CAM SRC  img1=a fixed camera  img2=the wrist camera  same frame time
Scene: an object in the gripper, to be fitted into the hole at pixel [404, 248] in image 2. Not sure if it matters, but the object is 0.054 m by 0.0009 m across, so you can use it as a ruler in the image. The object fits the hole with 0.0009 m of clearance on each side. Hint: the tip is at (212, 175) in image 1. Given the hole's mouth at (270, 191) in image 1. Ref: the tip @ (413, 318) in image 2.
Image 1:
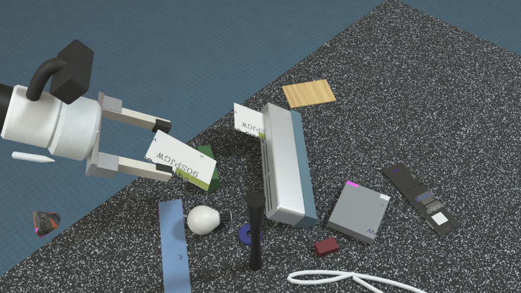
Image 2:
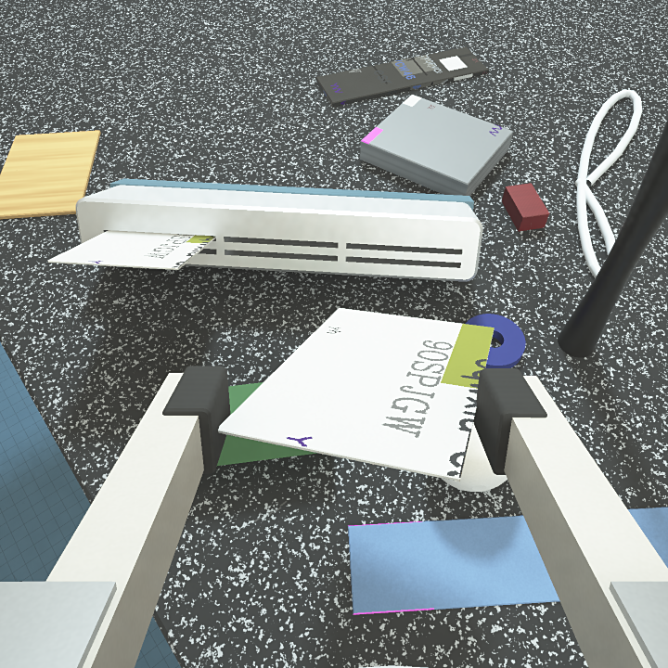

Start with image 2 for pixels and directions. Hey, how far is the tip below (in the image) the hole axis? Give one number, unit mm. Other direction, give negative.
2.1
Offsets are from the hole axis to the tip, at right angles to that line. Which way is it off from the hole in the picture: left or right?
Right
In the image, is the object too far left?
No
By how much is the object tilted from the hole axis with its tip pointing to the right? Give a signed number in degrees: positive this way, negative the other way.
13.9
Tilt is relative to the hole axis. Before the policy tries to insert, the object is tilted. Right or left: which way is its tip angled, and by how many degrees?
Right, 13.9 degrees
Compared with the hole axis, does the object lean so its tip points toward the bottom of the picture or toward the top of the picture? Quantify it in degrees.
Down, 1.2°
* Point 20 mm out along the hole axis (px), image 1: (257, 187)
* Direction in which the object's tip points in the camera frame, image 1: [0.84, 0.48, 0.26]
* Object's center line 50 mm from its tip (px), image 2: (375, 380)
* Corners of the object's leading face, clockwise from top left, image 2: (342, 308), (489, 326), (489, 329), (342, 310)
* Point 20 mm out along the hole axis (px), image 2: (405, 260)
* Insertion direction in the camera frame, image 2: [0.06, -0.39, 0.92]
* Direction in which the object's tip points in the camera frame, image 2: [0.30, -0.36, 0.88]
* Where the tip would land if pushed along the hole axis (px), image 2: (406, 253)
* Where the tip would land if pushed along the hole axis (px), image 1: (269, 192)
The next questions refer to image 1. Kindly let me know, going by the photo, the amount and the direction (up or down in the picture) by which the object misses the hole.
Down, 2.4 mm
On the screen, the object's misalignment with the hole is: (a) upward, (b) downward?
(b) downward
